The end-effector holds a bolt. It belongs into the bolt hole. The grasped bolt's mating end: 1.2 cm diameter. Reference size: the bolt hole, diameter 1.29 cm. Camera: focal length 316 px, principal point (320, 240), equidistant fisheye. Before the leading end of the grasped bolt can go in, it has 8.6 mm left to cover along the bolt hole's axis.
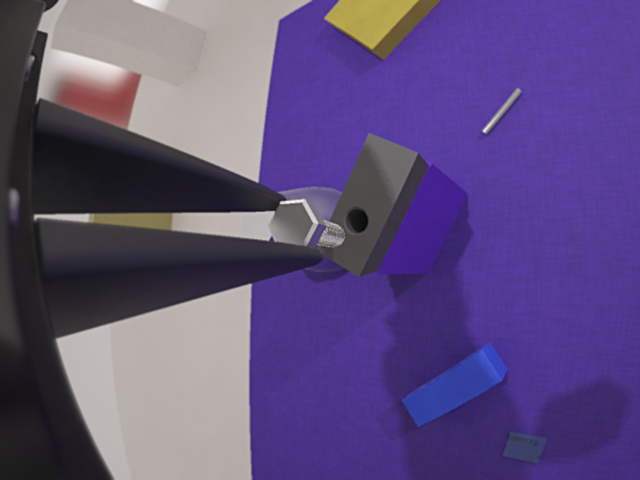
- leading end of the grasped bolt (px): (334, 236)
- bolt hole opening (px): (356, 221)
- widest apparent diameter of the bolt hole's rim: 25 px
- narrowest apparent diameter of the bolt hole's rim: 22 px
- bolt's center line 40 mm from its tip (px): (299, 226)
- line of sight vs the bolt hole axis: 24°
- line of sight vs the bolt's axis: 21°
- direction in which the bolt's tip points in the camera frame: [0.38, 0.08, 0.92]
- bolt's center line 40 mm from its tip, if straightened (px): (288, 236)
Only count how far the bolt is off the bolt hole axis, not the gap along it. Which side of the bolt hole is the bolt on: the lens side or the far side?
the far side
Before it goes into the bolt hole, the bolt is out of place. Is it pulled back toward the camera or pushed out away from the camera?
Pushed out
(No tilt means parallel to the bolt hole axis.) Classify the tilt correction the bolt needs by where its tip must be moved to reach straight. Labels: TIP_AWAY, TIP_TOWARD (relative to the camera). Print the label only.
TIP_TOWARD
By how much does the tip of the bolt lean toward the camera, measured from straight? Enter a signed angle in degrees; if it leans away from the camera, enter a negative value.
-7°
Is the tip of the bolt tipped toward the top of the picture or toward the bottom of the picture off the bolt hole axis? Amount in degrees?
down, 6°
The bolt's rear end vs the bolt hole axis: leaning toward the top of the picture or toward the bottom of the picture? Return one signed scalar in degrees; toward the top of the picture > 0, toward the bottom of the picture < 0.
+6
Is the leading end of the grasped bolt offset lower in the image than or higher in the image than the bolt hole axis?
lower
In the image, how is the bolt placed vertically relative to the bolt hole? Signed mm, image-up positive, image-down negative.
-8 mm
